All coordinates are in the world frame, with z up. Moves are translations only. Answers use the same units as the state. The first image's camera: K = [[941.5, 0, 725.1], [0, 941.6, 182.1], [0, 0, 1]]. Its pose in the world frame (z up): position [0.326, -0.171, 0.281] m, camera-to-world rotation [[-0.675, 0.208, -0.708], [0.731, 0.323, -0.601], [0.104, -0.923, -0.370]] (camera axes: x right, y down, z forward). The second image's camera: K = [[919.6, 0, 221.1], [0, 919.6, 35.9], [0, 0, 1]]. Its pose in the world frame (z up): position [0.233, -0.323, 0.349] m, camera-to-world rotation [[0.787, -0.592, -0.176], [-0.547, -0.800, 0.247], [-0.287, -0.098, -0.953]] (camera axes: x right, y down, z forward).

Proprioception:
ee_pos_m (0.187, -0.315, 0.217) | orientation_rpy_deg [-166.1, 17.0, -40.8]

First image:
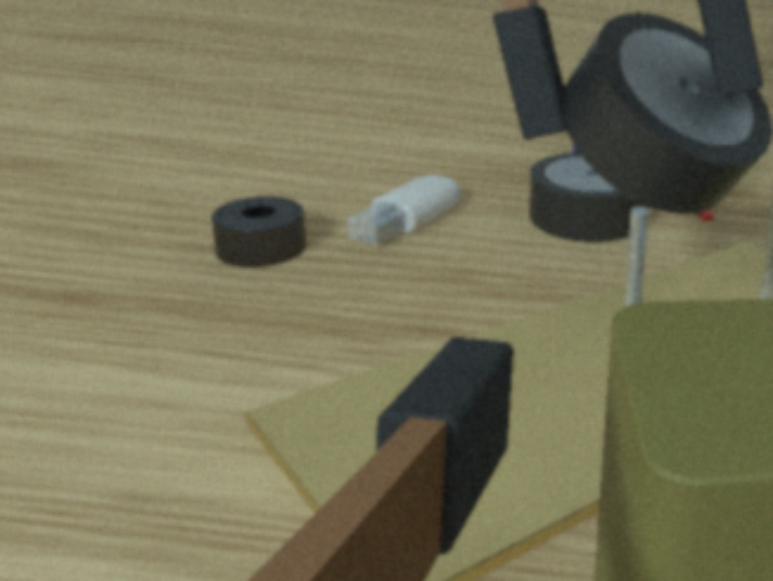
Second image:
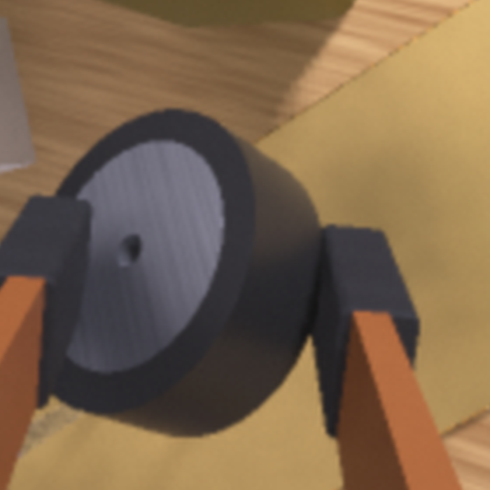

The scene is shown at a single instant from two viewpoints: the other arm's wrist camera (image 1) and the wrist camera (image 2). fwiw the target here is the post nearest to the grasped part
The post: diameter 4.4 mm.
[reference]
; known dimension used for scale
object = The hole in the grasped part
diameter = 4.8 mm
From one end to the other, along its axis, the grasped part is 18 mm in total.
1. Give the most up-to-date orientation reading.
[-166.1, 17.0, -40.8]
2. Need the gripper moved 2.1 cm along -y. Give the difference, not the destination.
(0.000, -0.021, 0.000)
